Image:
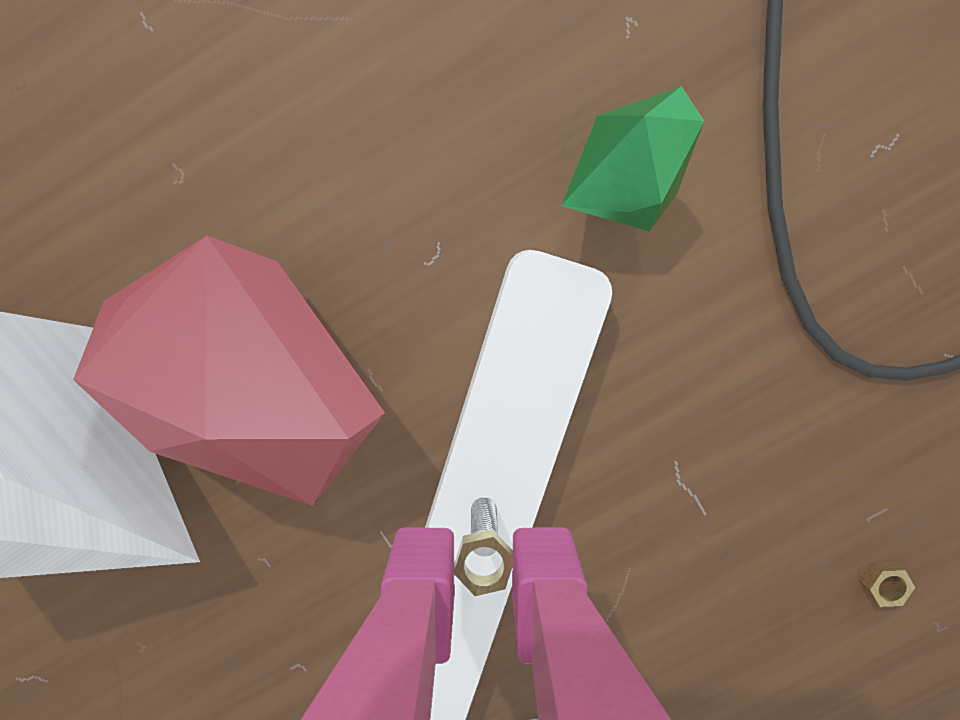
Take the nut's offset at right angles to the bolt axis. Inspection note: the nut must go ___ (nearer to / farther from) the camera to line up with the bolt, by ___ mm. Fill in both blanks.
Farther from, 3 mm

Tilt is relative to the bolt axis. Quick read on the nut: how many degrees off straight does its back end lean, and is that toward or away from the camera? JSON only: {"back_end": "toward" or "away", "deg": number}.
{"back_end": "toward", "deg": 9}
